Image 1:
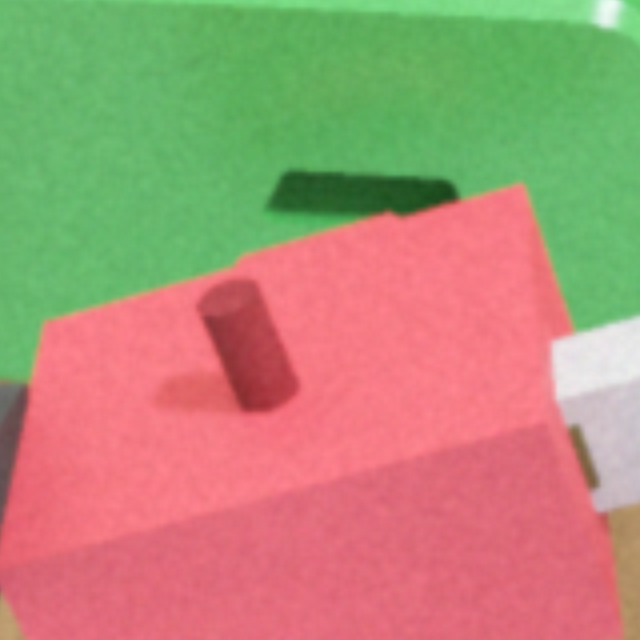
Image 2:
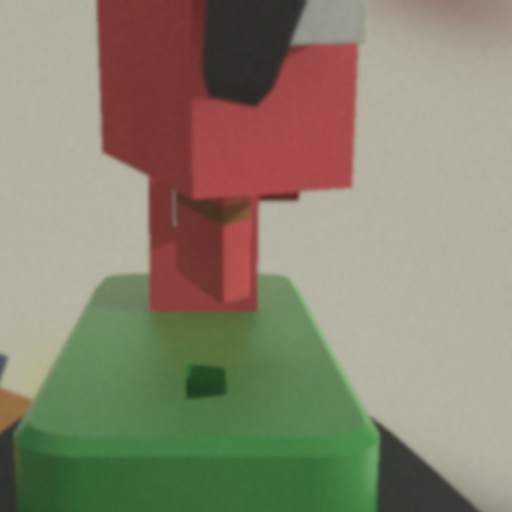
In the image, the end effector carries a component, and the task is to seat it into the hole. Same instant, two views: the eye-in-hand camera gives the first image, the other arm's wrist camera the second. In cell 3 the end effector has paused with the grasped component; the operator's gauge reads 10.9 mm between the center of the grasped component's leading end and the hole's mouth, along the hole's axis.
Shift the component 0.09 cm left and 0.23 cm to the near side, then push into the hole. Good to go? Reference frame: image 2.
No. Swing the component's tail end 5° to the far side, pivoting on its tip. Roll it 19° clockwise, as seen from its tail end. Then make that move, and slide it straight in.
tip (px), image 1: (323, 257)
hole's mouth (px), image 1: (367, 201)
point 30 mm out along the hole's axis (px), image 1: (324, 406)
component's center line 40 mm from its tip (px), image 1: (310, 579)
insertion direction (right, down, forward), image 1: [0.11, -0.54, 0.83]
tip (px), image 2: (213, 285)
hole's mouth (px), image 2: (205, 380)
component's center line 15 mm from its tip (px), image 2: (213, 155)
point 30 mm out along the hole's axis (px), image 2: (206, 117)
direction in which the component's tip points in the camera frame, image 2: [0.01, 0.93, 0.36]
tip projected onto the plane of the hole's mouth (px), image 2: (213, 375)
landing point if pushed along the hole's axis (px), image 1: (339, 189)
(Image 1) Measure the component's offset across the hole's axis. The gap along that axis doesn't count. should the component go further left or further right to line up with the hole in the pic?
further right
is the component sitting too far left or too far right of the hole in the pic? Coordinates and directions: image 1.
too far left
